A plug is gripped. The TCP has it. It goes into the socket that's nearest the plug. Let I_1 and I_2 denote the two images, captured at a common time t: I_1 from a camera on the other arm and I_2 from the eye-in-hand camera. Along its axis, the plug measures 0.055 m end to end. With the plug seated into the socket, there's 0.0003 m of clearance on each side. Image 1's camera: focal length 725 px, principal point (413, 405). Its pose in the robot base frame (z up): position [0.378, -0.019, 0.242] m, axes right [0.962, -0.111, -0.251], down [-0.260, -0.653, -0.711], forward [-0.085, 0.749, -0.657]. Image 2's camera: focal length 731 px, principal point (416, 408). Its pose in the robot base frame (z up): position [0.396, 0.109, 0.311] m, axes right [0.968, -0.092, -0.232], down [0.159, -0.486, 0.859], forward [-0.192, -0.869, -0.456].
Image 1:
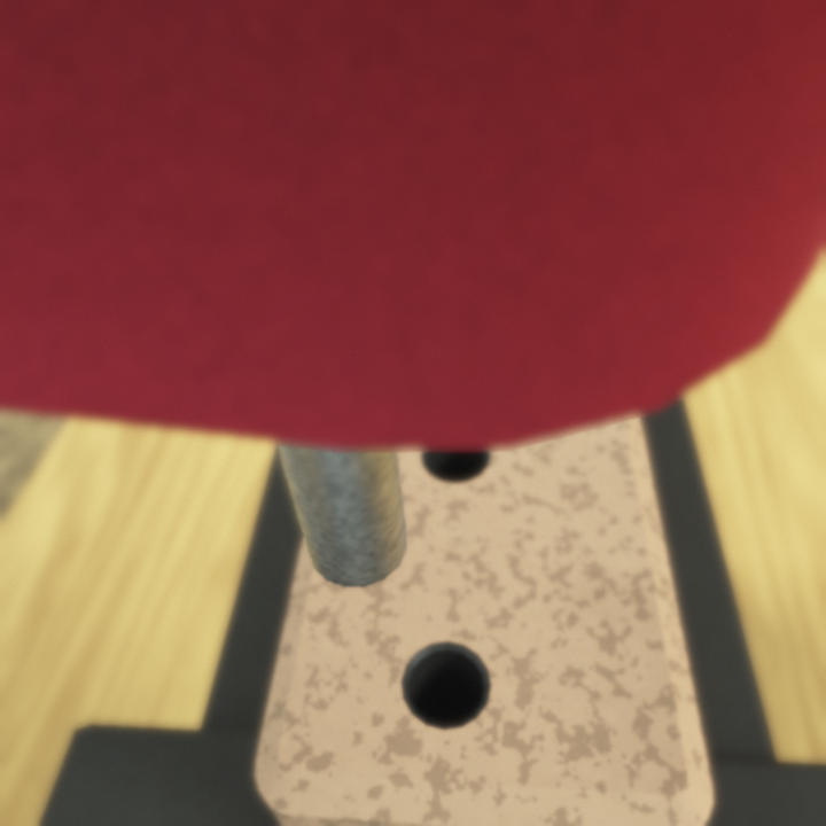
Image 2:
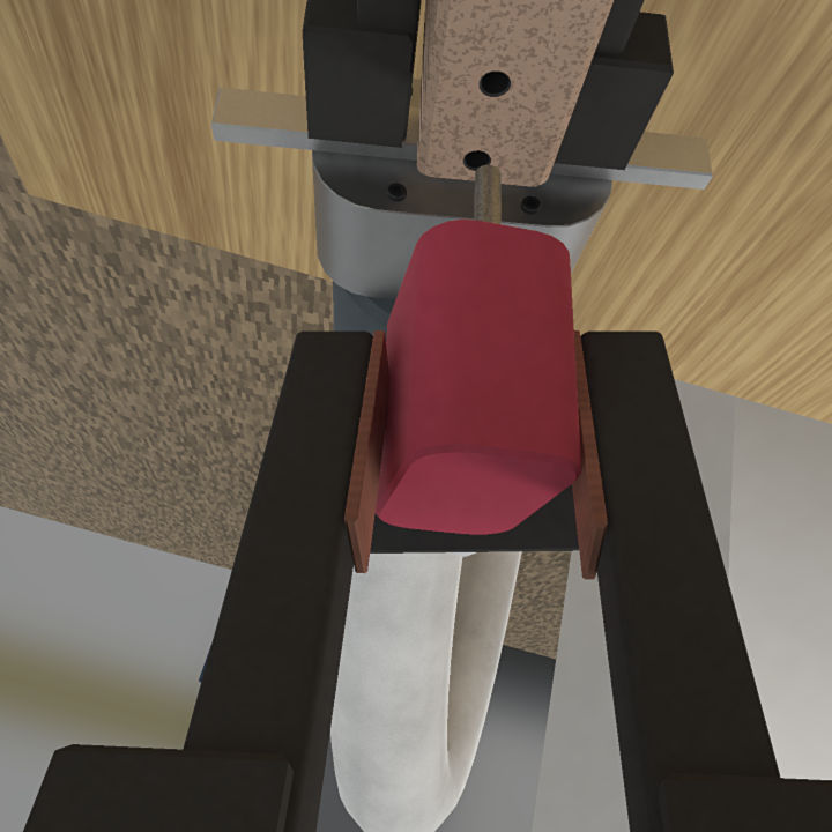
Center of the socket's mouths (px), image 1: (451, 555)
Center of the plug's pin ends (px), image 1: (403, 398)
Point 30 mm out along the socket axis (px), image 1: (436, 177)
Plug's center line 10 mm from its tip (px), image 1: (387, 236)
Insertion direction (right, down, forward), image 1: [0.06, 0.70, 0.72]
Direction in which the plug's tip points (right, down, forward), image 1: [0.06, 0.70, 0.72]
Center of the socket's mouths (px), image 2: (485, 124)
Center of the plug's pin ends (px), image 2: (471, 207)
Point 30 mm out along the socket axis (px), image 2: (484, 254)
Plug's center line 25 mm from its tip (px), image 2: (470, 326)
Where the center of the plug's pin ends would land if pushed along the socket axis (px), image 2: (472, 131)
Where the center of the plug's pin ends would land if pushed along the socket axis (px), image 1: (421, 579)

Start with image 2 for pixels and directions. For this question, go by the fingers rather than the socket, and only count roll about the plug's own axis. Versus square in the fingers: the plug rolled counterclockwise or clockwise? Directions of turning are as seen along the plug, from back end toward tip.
Clockwise

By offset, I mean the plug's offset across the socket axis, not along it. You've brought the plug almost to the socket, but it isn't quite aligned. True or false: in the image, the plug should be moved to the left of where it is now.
False

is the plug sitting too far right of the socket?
no

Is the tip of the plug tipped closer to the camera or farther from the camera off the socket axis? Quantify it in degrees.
0°

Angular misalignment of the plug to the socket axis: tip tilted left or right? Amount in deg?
0°

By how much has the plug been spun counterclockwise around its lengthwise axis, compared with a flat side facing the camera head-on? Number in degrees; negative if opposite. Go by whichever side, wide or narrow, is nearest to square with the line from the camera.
-16

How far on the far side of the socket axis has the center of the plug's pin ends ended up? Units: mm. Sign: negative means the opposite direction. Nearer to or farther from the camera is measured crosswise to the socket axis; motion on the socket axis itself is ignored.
1.7

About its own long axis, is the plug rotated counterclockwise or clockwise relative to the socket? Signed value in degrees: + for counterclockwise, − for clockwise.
-7

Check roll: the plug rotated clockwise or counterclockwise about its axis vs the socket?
Clockwise
